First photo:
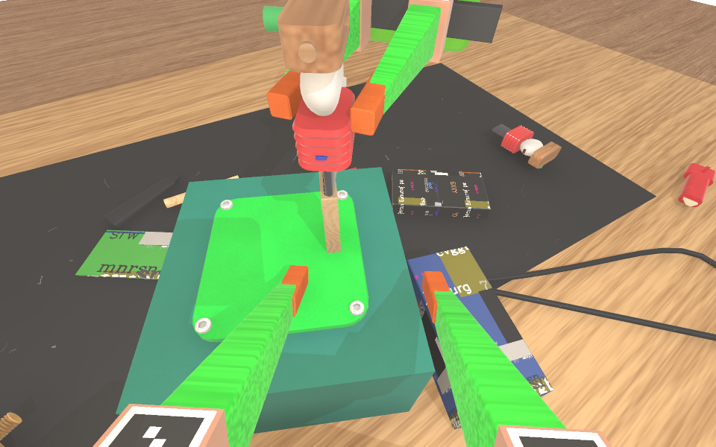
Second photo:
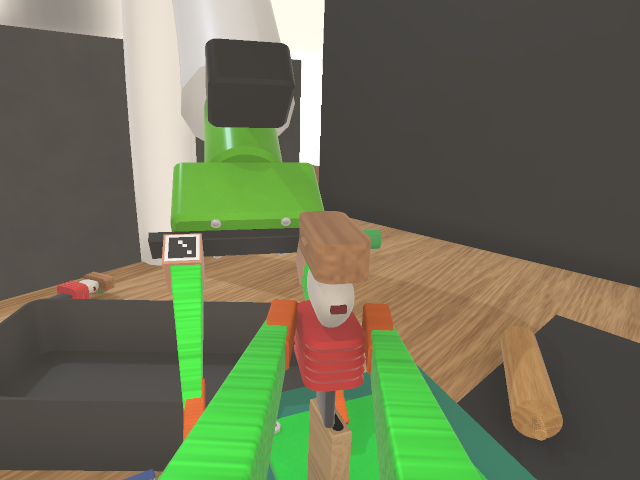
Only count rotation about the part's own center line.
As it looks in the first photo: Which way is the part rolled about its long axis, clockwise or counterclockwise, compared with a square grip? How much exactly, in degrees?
counterclockwise, 14 deg

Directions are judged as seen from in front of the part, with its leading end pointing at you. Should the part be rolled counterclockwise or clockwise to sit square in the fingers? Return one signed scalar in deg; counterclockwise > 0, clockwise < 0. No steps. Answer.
14

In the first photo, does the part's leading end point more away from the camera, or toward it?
away

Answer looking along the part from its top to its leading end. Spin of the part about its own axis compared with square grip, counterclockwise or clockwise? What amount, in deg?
counterclockwise, 14 deg
